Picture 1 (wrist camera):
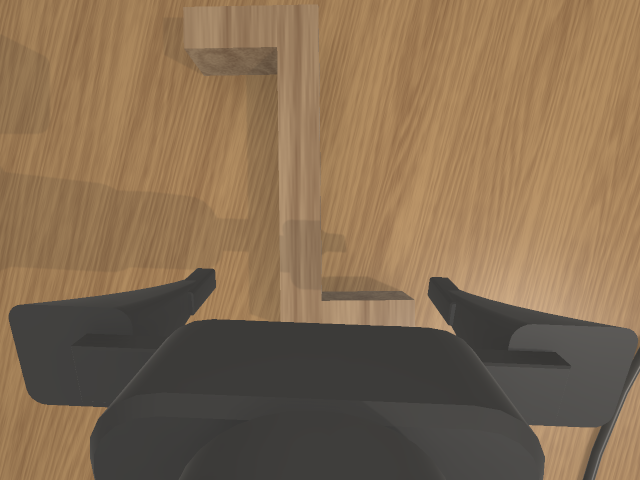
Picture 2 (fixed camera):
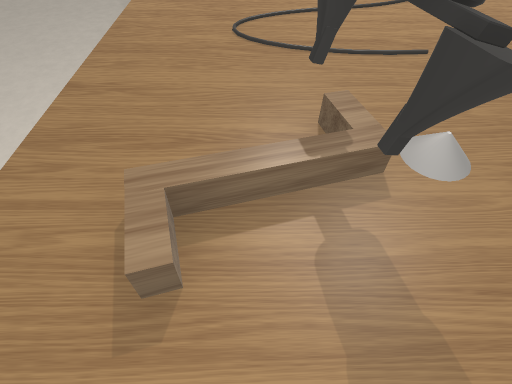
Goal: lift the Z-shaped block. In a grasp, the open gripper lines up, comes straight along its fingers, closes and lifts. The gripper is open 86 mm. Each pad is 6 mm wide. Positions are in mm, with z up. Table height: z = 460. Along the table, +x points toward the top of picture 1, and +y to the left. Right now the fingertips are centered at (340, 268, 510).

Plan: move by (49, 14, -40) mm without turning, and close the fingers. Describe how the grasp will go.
It's held firmly, and lifts cleanly.

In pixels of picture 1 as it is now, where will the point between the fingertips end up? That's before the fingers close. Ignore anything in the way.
(295, 178)

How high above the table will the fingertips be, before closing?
10 mm

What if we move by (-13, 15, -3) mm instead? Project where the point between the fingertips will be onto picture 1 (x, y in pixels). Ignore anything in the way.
(286, 311)

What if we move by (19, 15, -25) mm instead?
(290, 235)

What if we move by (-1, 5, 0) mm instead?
(309, 285)
